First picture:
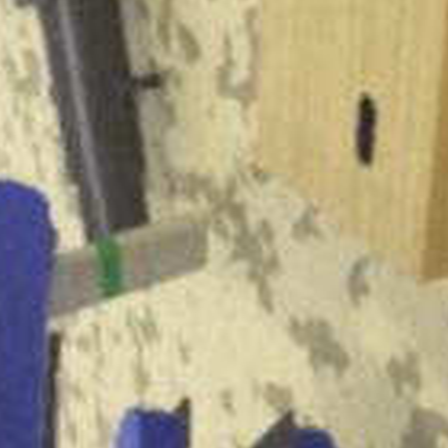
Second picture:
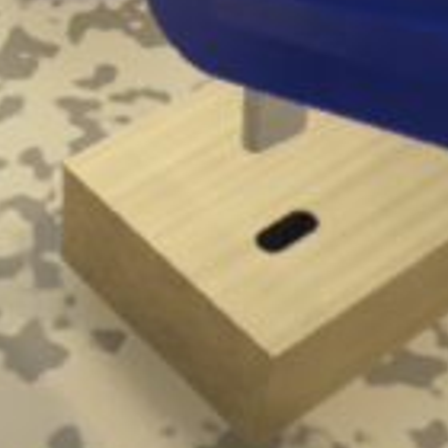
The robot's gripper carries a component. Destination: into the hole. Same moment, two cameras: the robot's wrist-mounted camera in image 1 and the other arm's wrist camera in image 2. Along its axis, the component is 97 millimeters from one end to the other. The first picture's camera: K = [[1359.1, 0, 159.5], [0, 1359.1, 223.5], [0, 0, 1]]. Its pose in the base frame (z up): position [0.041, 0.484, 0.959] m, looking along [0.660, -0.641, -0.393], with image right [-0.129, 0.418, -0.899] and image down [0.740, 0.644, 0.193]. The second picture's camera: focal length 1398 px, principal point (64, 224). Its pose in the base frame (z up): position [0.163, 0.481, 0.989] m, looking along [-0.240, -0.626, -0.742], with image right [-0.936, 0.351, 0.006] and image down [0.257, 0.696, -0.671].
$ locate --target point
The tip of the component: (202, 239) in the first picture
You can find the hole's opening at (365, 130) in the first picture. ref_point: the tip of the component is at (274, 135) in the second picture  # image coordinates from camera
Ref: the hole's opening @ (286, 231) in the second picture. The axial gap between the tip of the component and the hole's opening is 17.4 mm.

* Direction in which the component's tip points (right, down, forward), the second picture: [0.07, 0.62, 0.78]
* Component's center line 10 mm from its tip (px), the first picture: (96, 273)
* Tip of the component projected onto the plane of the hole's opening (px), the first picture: (372, 201)
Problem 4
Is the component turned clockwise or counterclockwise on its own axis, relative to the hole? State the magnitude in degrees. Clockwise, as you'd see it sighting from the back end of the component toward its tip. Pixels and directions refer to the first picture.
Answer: Clockwise, 8.8°
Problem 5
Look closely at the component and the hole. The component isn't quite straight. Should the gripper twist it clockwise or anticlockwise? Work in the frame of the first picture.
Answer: anticlockwise
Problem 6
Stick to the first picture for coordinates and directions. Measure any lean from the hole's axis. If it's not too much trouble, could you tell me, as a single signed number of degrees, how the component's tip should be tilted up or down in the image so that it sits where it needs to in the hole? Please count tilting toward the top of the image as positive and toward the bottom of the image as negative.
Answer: -5.1°
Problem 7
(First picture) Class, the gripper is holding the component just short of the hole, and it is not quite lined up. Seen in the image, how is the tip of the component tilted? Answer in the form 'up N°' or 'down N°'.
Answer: up 5.1°
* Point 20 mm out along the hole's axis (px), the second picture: (317, 66)
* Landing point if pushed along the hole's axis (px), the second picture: (251, 275)
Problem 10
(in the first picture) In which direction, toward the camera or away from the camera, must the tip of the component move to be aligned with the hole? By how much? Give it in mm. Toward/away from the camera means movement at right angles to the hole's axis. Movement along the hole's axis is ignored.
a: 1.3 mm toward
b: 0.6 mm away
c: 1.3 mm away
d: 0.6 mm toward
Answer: a
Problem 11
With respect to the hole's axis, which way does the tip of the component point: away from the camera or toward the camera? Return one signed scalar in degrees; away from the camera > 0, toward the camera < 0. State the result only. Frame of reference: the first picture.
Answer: -2.3
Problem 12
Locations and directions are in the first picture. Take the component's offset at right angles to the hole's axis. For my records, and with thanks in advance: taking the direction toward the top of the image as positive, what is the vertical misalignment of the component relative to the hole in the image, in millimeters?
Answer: -6.4 mm
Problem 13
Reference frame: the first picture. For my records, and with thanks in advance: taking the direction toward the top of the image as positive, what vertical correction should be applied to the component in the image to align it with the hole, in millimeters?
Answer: +6.4 mm
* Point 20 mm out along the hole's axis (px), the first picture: (165, 170)
